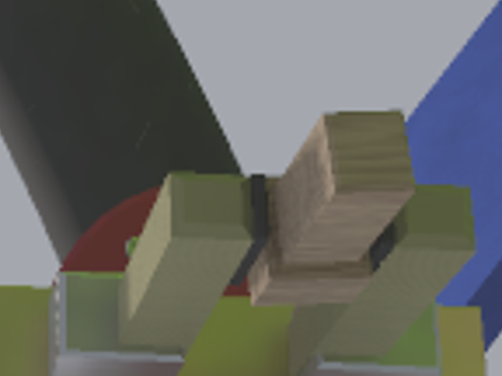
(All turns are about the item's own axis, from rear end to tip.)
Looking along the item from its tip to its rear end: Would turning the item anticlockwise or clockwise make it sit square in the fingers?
Clockwise

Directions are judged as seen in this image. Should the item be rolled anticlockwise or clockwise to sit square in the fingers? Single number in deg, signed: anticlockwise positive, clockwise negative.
-5
